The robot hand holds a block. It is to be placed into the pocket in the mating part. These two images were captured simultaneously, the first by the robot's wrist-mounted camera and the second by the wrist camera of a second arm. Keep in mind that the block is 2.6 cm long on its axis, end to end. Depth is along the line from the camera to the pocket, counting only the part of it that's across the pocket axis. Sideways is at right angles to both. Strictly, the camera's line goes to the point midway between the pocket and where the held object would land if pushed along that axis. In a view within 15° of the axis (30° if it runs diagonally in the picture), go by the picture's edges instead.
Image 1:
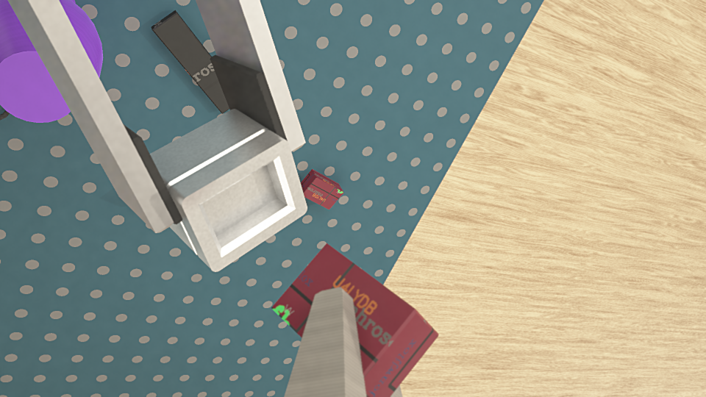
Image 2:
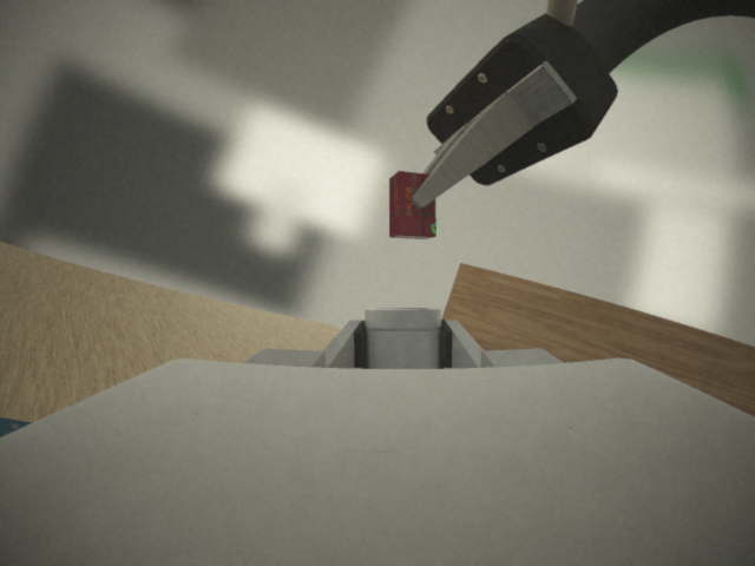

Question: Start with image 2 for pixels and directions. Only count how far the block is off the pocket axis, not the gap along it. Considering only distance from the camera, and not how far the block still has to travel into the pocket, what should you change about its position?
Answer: Move it closer to the camera

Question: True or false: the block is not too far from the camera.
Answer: False

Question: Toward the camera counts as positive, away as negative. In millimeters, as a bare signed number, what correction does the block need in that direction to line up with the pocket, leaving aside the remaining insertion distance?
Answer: 2.4

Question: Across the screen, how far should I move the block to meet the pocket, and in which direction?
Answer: 4.0 mm to the left

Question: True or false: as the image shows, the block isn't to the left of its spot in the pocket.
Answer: True

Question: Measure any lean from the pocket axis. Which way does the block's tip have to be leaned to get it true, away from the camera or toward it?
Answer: Toward

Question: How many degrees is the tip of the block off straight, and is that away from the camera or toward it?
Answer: 3°, away from the camera
